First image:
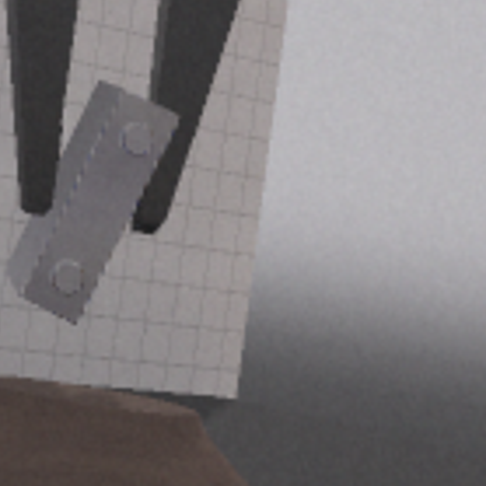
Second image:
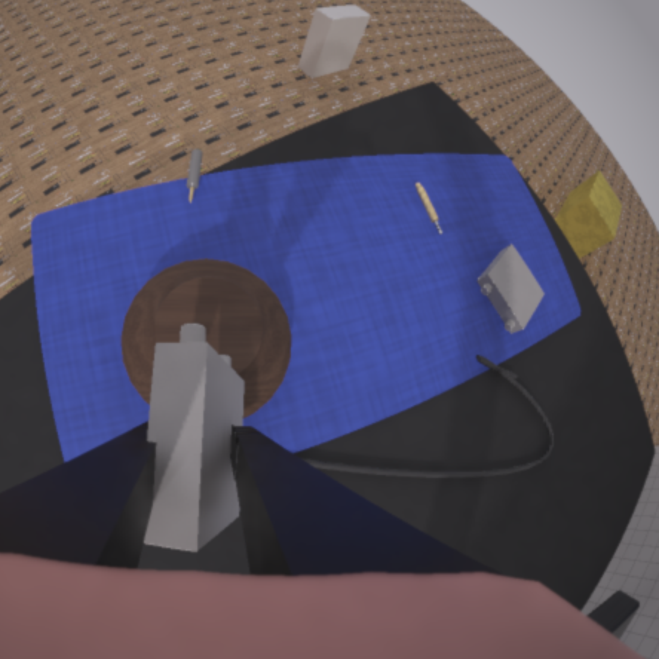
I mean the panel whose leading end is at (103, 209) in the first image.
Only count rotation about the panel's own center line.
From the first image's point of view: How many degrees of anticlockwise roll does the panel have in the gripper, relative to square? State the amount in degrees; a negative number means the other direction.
-17

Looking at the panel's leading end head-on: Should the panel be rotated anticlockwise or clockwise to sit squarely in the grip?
anticlockwise

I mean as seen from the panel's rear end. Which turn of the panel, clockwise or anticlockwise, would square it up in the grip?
clockwise
